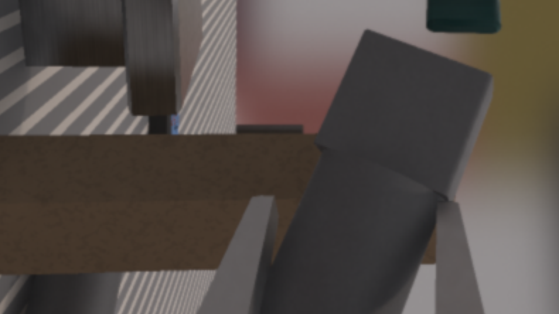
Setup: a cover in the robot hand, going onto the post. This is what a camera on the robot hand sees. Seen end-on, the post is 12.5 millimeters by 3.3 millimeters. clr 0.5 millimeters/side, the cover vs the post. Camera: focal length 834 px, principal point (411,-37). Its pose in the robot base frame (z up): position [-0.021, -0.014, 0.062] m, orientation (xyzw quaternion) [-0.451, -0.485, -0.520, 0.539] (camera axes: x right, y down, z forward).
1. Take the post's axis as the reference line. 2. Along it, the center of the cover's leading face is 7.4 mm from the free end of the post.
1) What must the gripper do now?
Swing the cover's rear end 21° right and 27° toward the camera, pivoting on its leading end. Shift the cover 5.3 mm right. Then slide it straight on.
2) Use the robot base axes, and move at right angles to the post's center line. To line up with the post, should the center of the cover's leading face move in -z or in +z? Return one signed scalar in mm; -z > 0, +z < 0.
-5.2
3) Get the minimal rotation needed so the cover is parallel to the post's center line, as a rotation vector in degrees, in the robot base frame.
[-16, -10, -27]
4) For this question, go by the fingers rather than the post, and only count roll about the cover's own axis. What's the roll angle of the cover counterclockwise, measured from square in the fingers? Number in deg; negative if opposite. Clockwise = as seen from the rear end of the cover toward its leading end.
3
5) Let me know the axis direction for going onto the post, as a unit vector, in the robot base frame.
[-0.68, 0.73, 0.12]
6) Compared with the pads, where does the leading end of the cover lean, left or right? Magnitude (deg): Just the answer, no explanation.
right, 20°
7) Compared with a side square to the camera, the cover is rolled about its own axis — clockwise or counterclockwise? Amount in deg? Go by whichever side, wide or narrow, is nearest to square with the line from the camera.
counterclockwise, 10°
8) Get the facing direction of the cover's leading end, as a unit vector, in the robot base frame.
[-0.87, 0.27, 0.40]
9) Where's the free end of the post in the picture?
(463,29)
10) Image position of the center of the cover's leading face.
(430,62)
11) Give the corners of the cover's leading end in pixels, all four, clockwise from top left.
(364,27), (493,74), (493,96), (373,52)
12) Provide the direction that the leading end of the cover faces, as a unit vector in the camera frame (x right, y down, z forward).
[0.38, -0.85, 0.36]
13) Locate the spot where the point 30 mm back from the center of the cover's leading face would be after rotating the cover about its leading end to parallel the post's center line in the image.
(424,229)
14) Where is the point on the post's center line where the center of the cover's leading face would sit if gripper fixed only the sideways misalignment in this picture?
(463,62)
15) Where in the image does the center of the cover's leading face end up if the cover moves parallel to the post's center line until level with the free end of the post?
(431,29)
